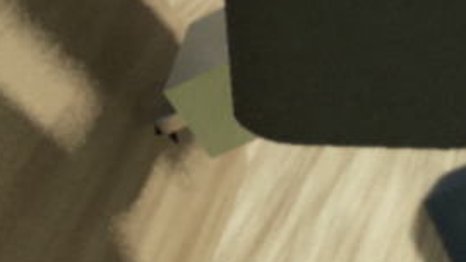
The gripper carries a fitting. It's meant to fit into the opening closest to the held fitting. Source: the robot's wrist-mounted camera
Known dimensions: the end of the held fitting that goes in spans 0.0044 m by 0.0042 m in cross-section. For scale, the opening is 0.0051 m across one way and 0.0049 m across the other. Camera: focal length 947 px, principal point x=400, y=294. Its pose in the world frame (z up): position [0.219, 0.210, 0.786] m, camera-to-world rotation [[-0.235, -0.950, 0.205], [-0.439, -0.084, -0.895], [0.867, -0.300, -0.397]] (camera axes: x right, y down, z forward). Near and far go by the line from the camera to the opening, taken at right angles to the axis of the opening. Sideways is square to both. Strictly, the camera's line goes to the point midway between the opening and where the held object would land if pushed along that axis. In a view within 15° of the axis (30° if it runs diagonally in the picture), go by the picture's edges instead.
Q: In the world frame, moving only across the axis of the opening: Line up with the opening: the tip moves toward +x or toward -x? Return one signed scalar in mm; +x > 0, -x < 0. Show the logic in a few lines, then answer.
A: Move toward the bottom of the picture ≈ 1.1 mm, along [-0.87, -0.50, 0.00]
Move further from the camera ≈ 2.7 mm, along [0.50, -0.87, 0.00]
x: 1.1 × -0.87 + 2.7 × 0.5 = 0.4 mm
Answer: 0.4
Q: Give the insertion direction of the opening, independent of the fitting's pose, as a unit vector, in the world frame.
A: [0.00, 0.00, -1.00]
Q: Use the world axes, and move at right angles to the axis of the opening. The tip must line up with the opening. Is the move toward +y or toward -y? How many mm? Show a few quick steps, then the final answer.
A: Move toward the bottom of the picture ≈ 1.1 mm, along [-0.87, -0.50, 0.00]
Move further from the camera ≈ 2.7 mm, along [0.50, -0.87, 0.00]
y: 1.1 × -0.5 + 2.7 × -0.87 = -2.9 mm
Answer: 2.9 mm -y
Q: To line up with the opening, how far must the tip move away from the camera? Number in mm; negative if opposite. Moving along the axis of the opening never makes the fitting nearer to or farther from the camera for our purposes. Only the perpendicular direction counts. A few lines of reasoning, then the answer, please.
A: Tip at x=152, y=111, opening at x=164, y=119
Gap along the axis ≈ 1.0 mm
Pushed straight in, it lands at x=143, y=115
Its miss has a component of 16.6 px nearer to the camera
Scale that way ≈ 6.16 px/mm
Offset = 16.6 / 6.16 = 2.7 mm
Answer: 2.7
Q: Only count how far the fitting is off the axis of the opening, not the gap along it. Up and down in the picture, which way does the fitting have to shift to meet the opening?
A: Down
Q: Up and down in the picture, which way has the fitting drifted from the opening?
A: Up
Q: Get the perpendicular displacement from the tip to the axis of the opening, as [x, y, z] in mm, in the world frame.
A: [0.4, -2.9, 0.0]
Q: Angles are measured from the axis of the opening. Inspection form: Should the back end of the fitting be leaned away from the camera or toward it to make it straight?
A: The back end should be leaned 7° toward the camera.
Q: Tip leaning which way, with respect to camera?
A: Toward the camera.
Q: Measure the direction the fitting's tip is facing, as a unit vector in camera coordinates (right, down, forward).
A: [-0.90, 0.34, 0.27]
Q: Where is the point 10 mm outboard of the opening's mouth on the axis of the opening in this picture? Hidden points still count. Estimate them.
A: x=253, y=76
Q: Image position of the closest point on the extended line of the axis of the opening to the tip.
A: x=172, y=115
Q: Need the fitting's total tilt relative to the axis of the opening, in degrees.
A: 8
